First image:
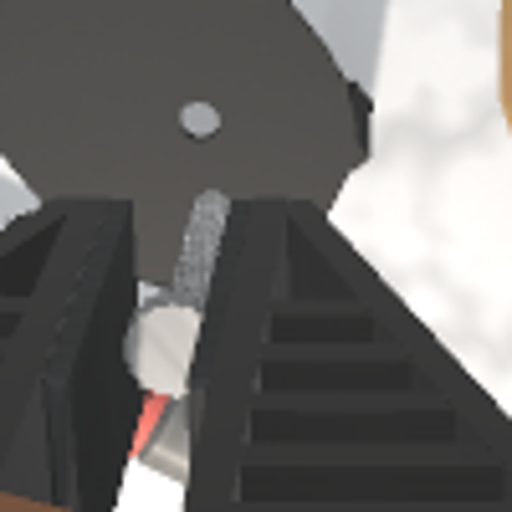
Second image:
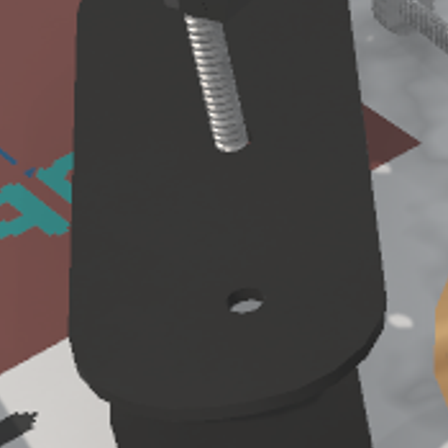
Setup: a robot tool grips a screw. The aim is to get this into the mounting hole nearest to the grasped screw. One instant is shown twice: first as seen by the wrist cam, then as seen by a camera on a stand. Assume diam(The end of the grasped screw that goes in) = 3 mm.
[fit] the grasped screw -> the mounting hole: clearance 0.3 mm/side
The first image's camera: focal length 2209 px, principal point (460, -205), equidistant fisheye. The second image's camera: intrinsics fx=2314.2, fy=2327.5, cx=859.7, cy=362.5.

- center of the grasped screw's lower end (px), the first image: (213, 207)
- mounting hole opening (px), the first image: (198, 122)
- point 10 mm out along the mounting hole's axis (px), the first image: (189, 163)
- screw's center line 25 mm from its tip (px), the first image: (177, 340)
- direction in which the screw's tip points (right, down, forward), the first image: [-0.01, -0.19, 0.98]
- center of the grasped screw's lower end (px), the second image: (231, 143)
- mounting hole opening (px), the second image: (245, 299)
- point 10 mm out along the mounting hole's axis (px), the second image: (226, 217)
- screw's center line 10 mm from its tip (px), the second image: (209, 48)
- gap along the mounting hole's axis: 1.94 cm
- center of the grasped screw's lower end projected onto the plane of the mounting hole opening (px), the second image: (268, 308)
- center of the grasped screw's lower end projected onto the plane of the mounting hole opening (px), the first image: (229, 123)
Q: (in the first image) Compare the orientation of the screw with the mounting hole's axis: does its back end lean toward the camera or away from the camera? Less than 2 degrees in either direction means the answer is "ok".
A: ok
